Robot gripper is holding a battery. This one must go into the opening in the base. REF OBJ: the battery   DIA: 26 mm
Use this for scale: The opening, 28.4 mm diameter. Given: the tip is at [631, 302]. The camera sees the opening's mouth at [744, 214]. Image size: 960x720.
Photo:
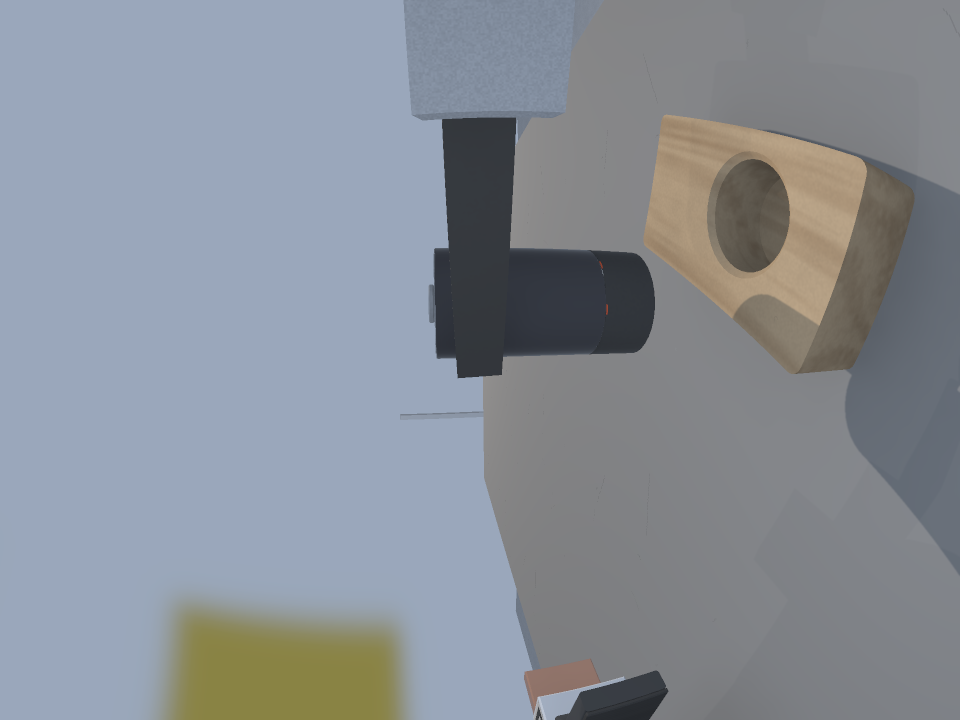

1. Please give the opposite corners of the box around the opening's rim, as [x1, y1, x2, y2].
[710, 157, 785, 271]
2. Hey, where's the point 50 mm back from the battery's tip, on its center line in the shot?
[434, 303]
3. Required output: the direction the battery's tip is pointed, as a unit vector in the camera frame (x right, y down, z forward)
[0.99, -0.03, 0.11]
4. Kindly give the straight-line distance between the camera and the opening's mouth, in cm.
10.9 cm
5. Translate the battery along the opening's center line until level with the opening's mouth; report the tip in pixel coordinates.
[701, 304]
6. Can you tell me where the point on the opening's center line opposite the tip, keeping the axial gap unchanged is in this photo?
[668, 201]
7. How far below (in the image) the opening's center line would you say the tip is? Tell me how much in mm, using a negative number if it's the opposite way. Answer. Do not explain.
25
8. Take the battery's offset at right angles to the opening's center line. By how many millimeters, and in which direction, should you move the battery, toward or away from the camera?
17 mm toward the camera
